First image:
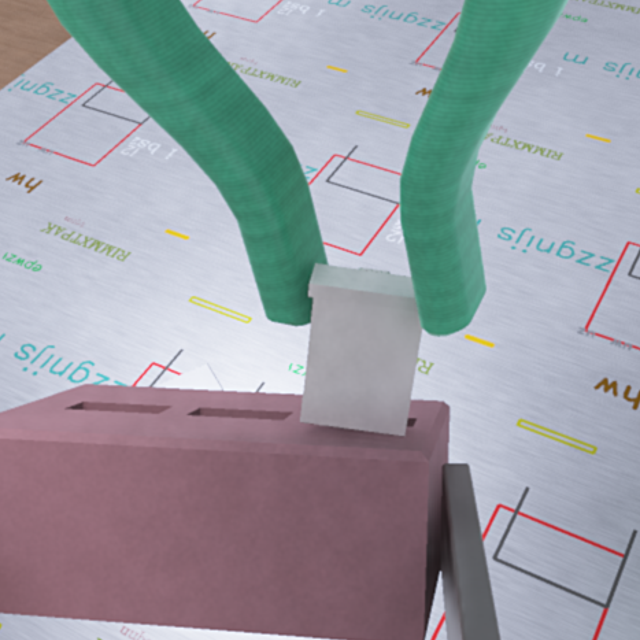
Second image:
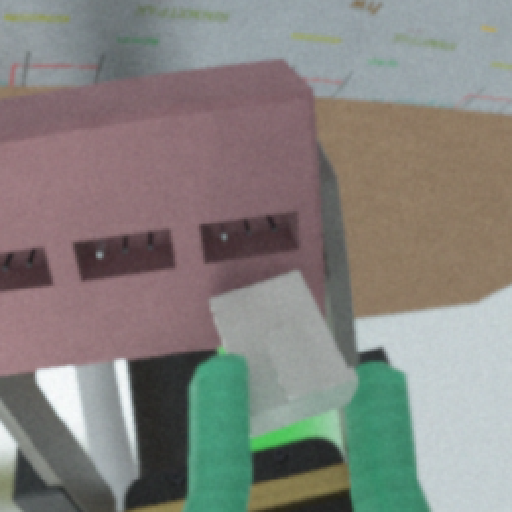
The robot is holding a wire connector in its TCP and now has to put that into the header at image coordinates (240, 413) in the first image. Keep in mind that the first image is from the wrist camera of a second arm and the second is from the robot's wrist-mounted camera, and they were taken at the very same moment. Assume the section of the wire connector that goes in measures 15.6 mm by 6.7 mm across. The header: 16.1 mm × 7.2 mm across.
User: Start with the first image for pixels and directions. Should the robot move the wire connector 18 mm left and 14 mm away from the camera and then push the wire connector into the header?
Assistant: No. Swing the wire connector's tail end 4° left and 22° away from the camera, pivoting on its leading end. Turn it 7° clockwise, as seen from its tail end. Then make that move, and slide it straight in.
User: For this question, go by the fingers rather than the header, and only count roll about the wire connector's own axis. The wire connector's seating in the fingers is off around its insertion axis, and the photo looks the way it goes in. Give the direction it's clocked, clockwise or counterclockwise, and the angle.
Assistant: counterclockwise, 20°
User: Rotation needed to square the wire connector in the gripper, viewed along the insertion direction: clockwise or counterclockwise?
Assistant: Clockwise
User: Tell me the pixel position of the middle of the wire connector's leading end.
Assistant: (353, 418)
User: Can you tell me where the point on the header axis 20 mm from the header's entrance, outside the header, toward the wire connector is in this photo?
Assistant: (242, 291)
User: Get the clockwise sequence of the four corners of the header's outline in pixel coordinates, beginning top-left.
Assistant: (185, 415), (200, 407), (293, 412), (283, 420)
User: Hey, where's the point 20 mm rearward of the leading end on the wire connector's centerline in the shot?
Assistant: (370, 299)
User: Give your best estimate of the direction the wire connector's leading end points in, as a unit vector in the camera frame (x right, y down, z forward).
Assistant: [-0.13, 0.89, 0.43]
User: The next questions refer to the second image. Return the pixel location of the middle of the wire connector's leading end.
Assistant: (255, 295)
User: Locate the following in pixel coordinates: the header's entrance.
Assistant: (124, 255)
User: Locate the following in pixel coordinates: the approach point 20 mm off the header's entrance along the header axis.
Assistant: (120, 322)
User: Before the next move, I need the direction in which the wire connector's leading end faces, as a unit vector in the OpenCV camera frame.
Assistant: [-0.30, -0.68, 0.67]
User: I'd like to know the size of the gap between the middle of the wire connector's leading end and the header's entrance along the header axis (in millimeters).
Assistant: 2 mm
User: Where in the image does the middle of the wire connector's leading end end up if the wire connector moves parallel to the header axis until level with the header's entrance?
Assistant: (254, 289)
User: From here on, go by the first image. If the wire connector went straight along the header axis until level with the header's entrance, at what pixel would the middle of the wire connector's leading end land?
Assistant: (353, 432)
